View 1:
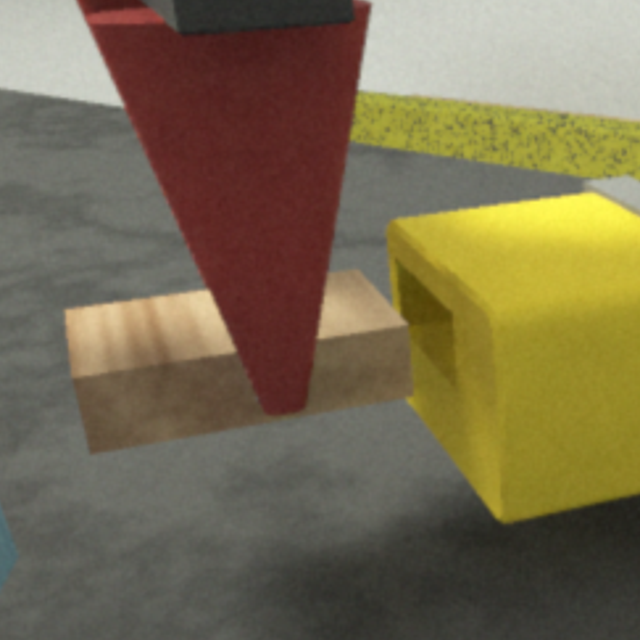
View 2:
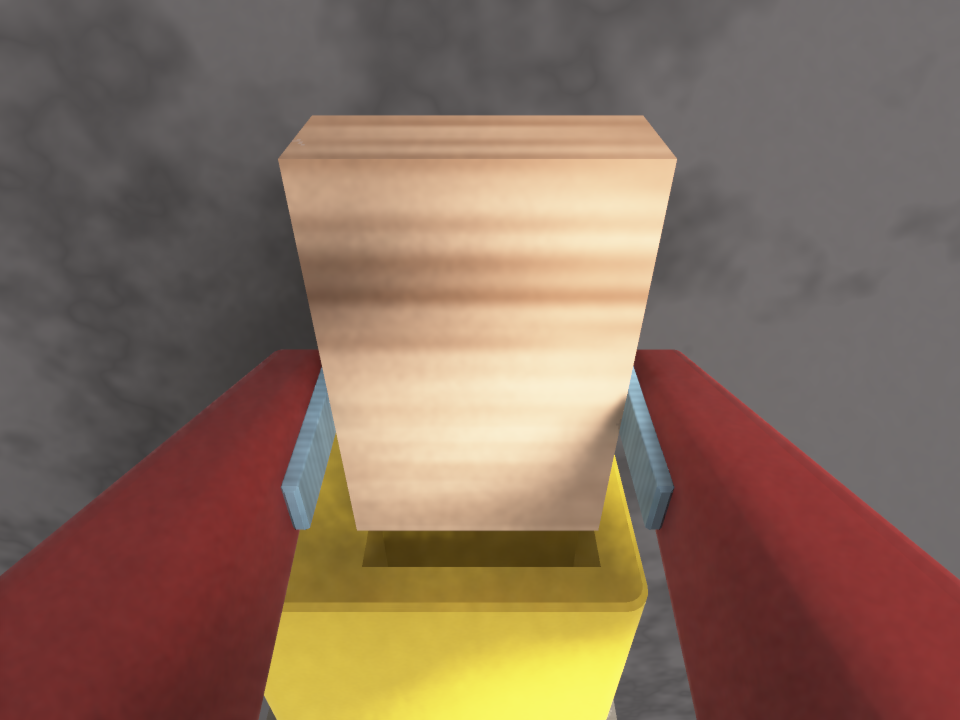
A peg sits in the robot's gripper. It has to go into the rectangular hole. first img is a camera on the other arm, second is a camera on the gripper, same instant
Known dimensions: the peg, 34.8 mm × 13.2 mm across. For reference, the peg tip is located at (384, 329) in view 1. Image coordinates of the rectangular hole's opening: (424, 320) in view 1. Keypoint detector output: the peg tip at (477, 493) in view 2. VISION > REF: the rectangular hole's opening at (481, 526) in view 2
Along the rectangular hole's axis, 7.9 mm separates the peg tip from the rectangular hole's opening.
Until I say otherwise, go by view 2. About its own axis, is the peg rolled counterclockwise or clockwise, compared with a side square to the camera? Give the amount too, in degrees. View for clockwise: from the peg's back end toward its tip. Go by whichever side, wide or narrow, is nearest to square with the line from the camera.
0°
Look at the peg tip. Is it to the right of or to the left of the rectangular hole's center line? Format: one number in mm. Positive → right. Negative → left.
-1
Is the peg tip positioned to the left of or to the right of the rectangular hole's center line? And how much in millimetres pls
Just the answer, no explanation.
left, 1 mm
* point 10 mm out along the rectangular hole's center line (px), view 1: (372, 329)
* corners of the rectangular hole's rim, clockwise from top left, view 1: (395, 257), (452, 312), (457, 391), (401, 327)
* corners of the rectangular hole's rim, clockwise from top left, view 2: (375, 490), (586, 490), (600, 567), (361, 567)
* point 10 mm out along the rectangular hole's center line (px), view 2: (481, 485)
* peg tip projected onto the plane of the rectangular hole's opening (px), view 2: (477, 525)
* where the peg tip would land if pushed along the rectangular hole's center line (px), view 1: (425, 322)
